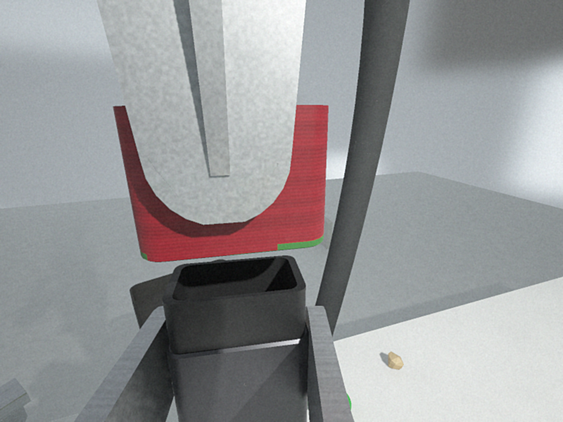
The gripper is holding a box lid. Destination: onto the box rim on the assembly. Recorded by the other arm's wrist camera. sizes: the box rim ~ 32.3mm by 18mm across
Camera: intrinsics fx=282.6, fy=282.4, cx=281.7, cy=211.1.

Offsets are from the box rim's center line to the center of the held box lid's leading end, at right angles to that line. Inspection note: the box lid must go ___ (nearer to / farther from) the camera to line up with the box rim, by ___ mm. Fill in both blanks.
Farther from, 2 mm
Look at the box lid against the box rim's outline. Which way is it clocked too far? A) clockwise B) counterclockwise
B
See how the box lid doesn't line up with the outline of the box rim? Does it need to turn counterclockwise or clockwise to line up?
clockwise
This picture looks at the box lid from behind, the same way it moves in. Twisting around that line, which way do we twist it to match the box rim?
Clockwise.
